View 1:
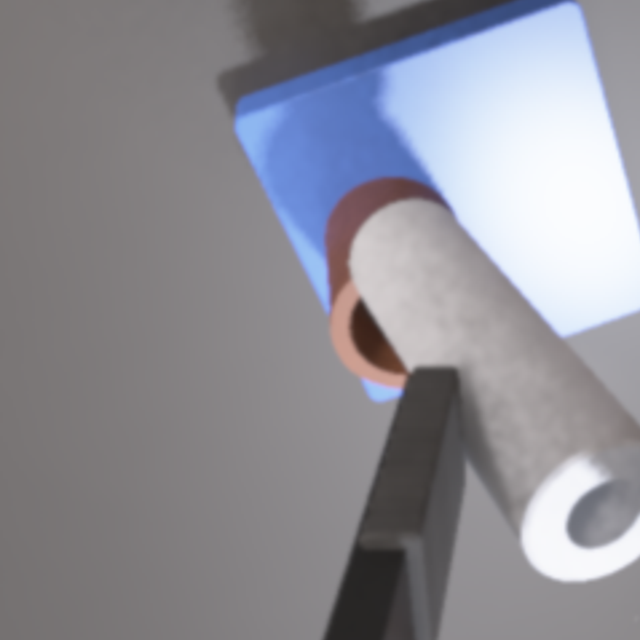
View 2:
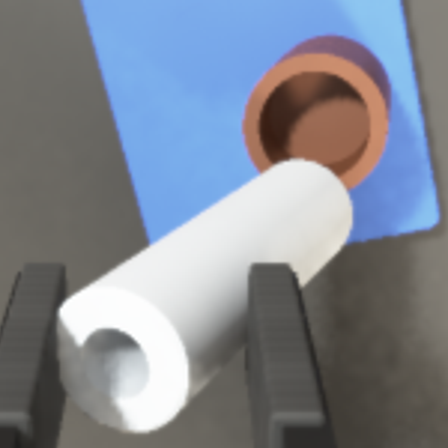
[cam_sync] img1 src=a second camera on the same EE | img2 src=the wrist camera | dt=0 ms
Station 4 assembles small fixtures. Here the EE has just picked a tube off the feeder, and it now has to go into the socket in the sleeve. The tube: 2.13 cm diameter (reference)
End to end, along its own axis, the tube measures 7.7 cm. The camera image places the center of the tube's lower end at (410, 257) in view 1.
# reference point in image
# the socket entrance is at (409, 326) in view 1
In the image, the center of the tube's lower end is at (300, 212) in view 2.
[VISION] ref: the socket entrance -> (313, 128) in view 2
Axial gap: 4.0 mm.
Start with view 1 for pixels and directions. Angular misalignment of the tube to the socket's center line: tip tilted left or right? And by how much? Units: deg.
Left, 13 degrees
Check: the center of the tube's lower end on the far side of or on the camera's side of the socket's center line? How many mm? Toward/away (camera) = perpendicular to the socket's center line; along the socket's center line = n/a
Camera's side, 16.0 mm
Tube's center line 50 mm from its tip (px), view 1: (520, 404)
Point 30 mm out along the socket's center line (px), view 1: (425, 419)
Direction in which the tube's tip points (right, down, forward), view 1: [-0.43, -0.53, 0.73]
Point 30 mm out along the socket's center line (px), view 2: (297, 161)
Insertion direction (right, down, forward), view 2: [0.22, -0.37, 0.90]
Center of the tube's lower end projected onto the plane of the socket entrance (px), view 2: (302, 207)
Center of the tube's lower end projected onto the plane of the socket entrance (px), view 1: (408, 247)
